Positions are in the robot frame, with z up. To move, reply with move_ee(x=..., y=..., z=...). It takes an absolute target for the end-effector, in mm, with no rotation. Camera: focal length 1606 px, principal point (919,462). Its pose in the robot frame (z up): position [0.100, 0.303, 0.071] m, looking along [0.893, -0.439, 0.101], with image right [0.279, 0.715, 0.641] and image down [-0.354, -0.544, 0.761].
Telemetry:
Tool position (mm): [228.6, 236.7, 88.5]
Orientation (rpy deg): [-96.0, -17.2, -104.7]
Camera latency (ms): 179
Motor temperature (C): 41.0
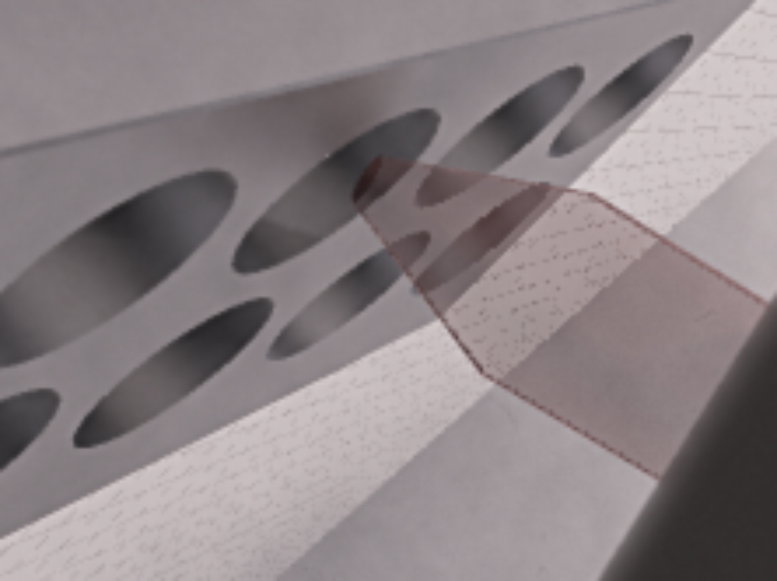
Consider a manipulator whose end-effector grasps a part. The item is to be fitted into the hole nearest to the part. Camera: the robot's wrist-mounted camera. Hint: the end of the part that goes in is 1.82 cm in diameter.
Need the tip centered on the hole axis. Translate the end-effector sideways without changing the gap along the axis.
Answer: move_ee(x=228.2, y=234.0, z=88.5)
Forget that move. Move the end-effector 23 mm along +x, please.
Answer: move_ee(x=251.6, y=236.7, z=88.5)
